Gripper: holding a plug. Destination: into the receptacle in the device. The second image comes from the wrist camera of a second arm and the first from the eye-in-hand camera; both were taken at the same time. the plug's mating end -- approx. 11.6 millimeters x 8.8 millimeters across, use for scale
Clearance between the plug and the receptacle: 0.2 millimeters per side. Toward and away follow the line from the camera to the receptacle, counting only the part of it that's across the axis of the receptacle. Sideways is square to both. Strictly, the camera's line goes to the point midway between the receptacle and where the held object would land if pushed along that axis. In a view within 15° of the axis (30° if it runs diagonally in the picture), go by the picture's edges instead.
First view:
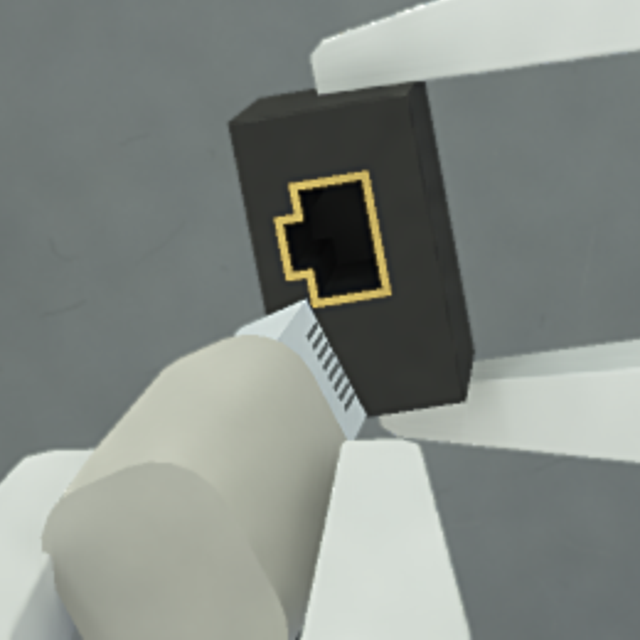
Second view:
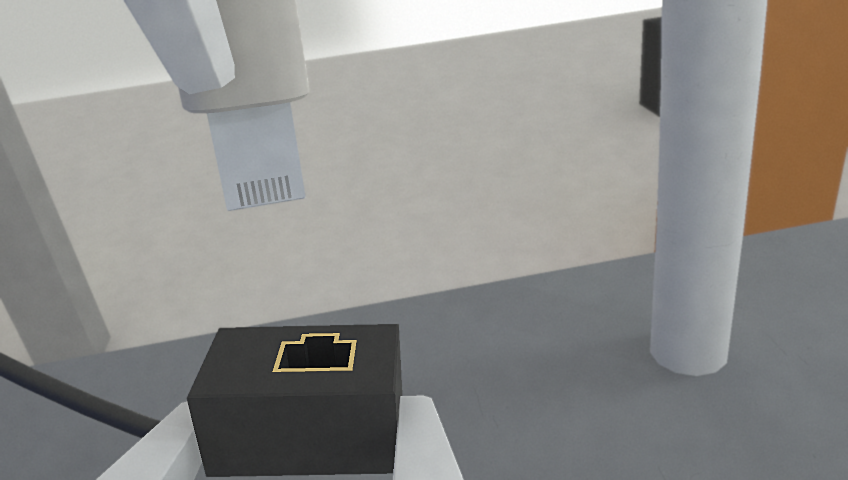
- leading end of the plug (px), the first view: [304, 370]
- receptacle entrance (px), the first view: [340, 239]
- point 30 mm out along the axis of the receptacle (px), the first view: [294, 319]
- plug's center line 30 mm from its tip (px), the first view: [197, 537]
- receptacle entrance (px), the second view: [315, 355]
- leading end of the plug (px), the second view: [265, 199]
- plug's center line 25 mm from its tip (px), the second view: [234, 29]
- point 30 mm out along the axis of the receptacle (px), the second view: [296, 199]
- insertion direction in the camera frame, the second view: [0.02, 0.88, 0.47]
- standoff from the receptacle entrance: 30.1 mm
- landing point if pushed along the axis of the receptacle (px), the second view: [289, 356]
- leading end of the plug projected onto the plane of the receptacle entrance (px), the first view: [348, 282]
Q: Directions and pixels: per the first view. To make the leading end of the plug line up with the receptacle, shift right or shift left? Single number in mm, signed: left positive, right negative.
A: 2.9
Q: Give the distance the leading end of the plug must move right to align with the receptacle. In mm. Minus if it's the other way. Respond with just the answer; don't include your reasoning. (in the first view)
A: -2.9
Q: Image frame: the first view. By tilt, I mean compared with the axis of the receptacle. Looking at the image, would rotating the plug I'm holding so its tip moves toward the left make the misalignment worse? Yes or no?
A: No
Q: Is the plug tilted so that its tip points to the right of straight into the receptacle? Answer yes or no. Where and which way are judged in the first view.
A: yes
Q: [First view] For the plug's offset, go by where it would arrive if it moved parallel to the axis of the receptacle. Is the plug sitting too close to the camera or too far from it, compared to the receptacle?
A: Too far
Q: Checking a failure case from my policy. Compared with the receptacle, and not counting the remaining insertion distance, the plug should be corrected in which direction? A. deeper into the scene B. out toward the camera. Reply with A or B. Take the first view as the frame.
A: B
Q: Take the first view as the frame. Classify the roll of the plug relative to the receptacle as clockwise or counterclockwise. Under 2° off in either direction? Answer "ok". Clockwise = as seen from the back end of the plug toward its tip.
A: counterclockwise
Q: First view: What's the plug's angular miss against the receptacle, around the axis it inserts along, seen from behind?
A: 16 degrees counterclockwise
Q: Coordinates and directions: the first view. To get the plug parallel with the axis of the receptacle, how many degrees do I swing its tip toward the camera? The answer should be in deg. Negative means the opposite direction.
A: -7
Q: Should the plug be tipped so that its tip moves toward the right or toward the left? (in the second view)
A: Its tip should move toward the left.
